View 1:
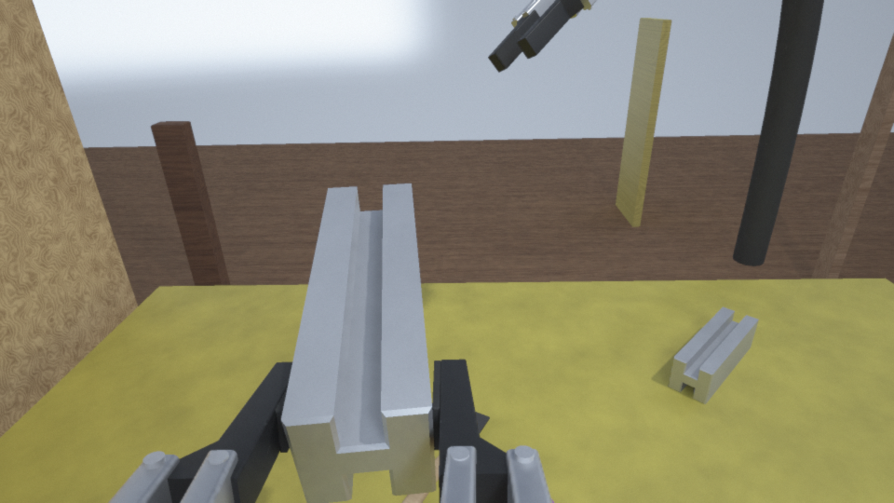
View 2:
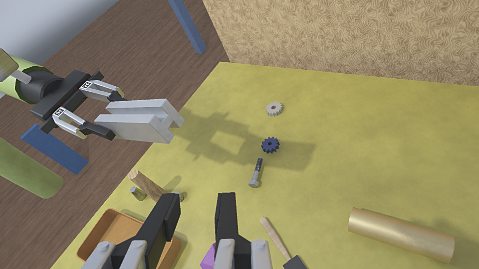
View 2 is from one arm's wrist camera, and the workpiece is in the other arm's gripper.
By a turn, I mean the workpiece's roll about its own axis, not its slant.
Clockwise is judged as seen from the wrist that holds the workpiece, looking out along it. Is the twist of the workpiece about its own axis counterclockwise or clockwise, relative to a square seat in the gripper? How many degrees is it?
0°
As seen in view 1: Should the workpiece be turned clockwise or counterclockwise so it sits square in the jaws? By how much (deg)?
0°
